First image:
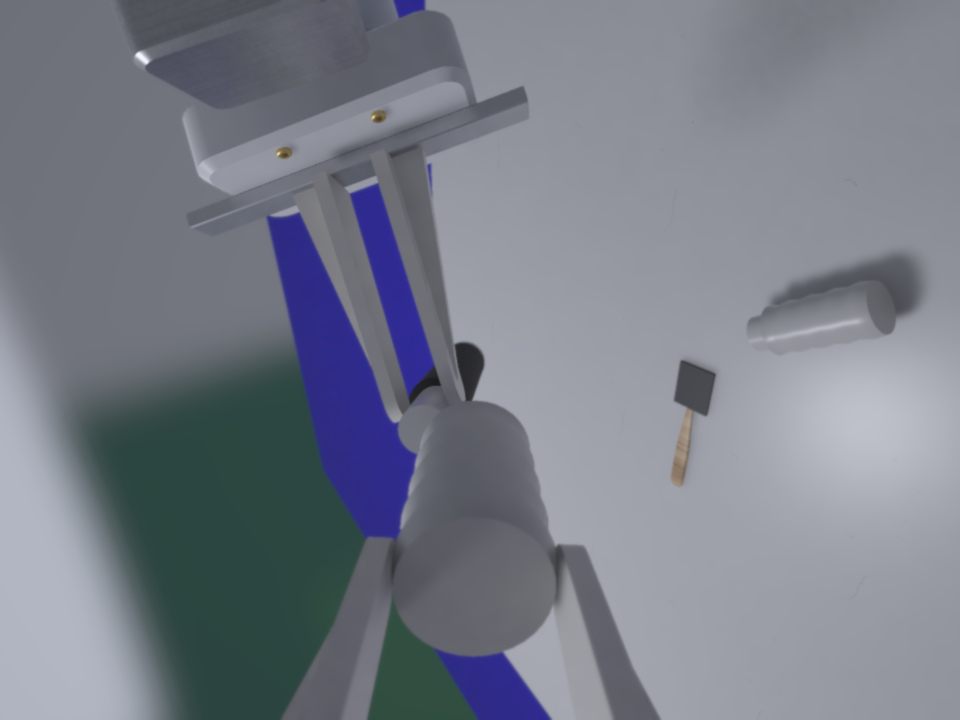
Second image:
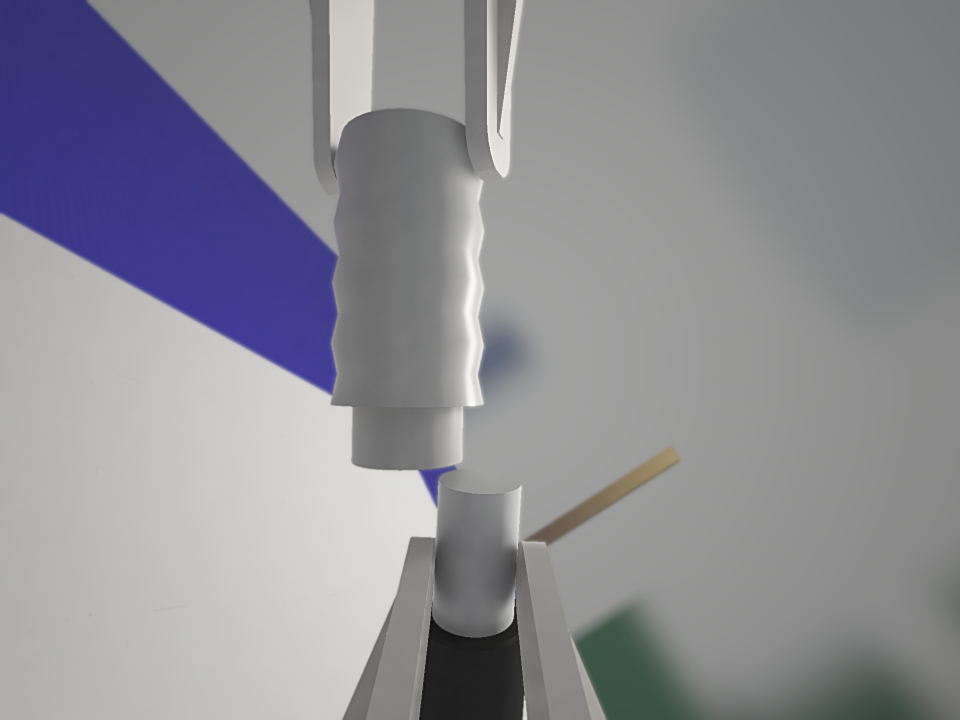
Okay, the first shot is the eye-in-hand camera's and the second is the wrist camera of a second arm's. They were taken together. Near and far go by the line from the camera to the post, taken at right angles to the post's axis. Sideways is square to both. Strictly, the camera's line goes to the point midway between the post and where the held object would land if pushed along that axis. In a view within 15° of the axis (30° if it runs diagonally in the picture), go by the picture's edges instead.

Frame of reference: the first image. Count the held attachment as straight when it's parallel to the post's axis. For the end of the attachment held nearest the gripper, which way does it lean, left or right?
right

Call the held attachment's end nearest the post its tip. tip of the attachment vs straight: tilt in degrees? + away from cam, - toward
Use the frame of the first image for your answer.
-3°

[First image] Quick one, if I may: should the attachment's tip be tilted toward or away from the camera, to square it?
Away

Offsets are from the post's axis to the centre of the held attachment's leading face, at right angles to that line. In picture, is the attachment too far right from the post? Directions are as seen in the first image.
Yes

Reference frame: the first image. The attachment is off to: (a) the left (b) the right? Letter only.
b
